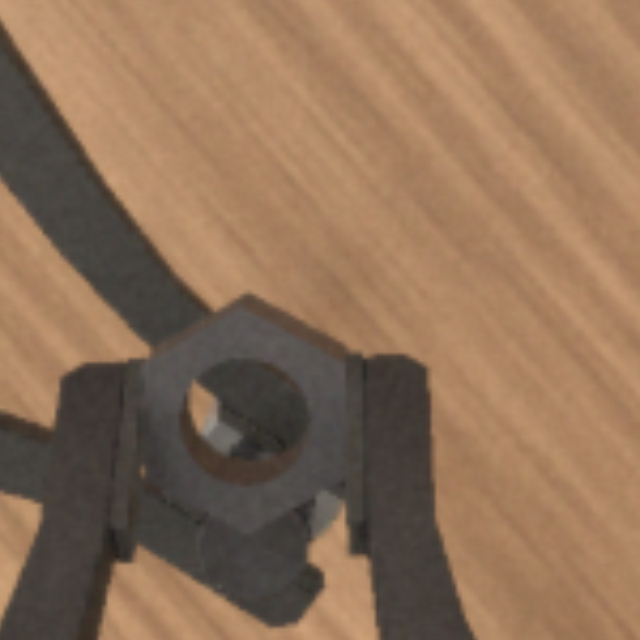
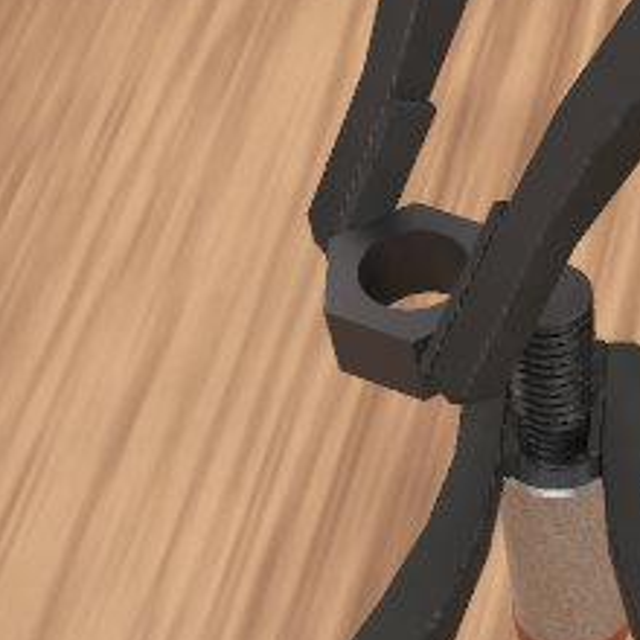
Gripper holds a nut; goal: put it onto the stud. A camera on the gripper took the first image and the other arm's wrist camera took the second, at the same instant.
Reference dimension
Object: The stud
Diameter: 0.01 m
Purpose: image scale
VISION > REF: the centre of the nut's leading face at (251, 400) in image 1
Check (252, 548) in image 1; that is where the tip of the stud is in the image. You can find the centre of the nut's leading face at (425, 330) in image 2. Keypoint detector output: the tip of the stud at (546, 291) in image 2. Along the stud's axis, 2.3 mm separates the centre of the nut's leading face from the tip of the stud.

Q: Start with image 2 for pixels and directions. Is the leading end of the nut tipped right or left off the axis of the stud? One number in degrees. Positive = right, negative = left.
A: 0
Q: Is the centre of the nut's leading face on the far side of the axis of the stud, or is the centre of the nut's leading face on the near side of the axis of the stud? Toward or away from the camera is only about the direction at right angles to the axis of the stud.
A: near side
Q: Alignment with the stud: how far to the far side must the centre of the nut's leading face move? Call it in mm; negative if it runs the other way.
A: 6
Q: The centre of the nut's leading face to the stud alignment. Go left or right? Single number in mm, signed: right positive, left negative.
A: 12
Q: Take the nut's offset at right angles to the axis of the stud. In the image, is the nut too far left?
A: Yes
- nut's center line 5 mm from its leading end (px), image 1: (247, 413)
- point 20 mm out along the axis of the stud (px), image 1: (236, 622)
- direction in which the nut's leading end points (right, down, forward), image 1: [-0.03, -0.20, 0.98]
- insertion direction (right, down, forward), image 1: [-0.03, -0.20, 0.98]
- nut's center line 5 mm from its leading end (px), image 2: (418, 295)
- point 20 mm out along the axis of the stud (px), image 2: (533, 137)
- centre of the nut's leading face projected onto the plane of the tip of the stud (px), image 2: (428, 346)
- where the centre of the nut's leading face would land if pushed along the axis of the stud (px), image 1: (253, 394)
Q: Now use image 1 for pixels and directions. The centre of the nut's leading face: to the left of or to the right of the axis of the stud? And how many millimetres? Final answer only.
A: 0 mm
